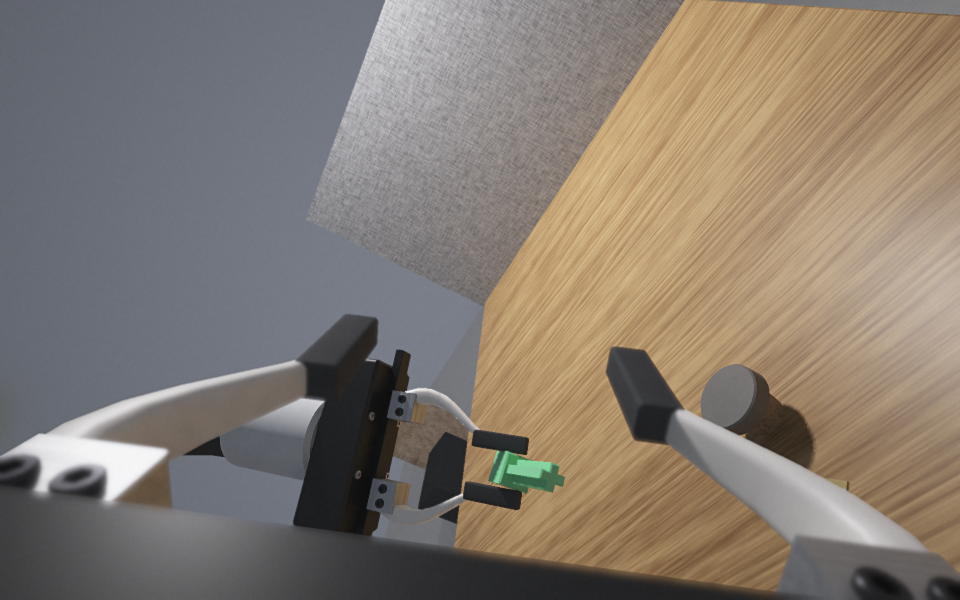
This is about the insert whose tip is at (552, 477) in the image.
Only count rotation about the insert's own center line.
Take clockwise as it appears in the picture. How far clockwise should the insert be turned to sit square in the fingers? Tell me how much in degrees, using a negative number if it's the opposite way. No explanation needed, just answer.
-9
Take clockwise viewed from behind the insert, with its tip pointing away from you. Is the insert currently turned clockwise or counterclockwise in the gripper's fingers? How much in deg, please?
Counterclockwise, 9 degrees
